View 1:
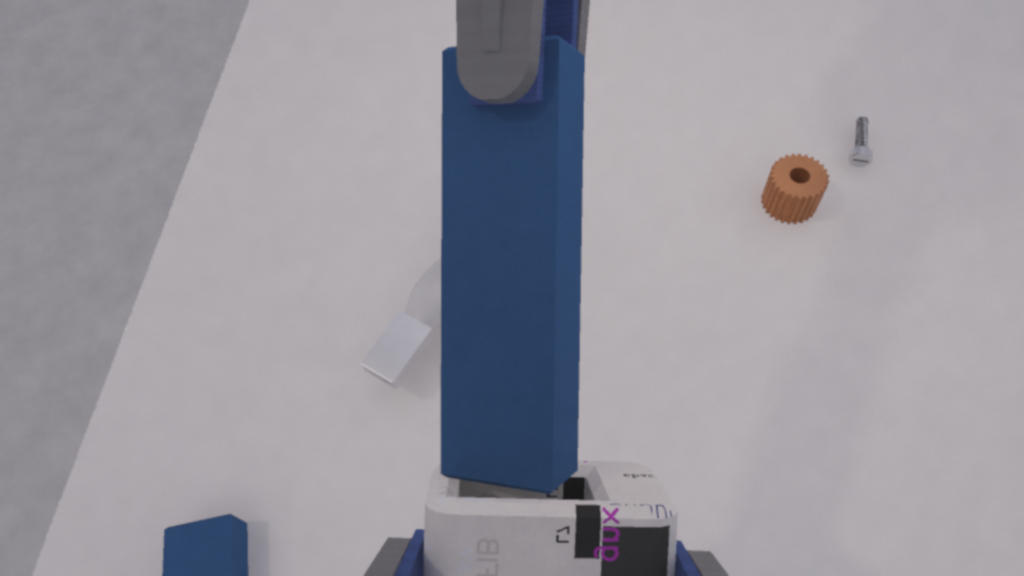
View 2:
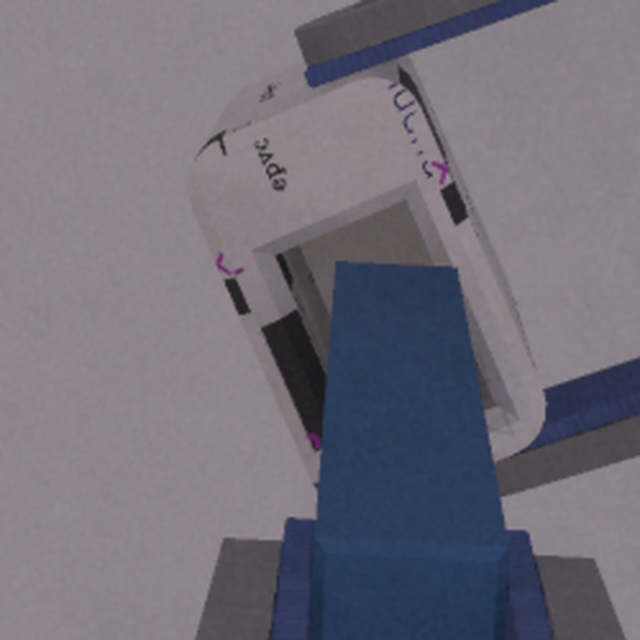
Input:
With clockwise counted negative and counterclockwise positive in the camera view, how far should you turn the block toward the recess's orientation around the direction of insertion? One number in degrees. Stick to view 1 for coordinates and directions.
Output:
+26°
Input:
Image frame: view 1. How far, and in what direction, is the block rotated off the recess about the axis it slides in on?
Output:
26 degrees clockwise
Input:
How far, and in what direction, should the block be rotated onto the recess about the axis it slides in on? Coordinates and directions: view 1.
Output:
26 degrees counterclockwise
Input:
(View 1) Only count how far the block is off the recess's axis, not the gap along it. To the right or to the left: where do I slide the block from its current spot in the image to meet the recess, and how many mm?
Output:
To the right, 3.2 mm
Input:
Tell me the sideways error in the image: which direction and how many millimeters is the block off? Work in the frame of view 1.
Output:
Left, 3.2 mm
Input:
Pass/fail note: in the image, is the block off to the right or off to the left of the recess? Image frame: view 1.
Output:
Off to the left
